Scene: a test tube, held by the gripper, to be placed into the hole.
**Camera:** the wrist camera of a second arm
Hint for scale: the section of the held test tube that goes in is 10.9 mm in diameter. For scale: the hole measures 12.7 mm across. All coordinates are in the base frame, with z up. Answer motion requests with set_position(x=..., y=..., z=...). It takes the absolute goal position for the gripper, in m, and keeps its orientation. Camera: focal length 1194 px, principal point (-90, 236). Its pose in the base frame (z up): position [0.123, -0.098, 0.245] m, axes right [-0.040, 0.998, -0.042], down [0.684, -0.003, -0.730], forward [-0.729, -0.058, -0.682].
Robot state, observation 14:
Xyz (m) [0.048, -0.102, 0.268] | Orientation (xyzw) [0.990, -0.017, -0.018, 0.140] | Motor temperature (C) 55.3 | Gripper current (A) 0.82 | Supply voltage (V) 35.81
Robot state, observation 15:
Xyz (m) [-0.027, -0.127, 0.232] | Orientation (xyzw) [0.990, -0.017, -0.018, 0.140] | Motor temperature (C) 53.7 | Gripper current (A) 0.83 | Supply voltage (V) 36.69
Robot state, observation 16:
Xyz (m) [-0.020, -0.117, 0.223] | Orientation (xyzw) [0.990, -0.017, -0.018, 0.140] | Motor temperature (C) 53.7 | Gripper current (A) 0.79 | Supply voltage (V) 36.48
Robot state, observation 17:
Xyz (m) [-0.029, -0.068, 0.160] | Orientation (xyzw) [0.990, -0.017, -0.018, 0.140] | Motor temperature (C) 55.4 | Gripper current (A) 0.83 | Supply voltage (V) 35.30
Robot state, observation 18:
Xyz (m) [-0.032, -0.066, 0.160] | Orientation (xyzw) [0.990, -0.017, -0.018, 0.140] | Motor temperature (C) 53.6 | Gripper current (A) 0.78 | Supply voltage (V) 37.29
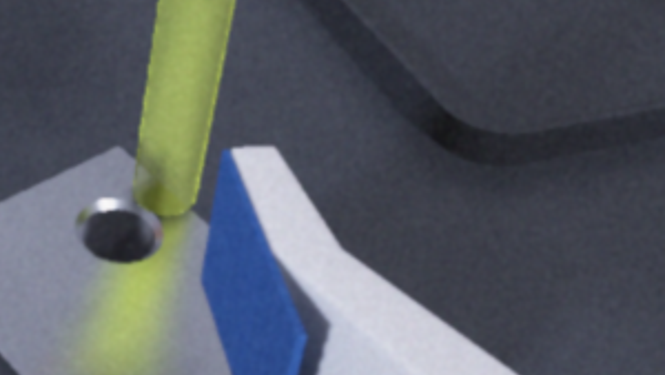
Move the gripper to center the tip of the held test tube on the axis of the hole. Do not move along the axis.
set_position(x=-0.024, y=-0.074, z=0.160)
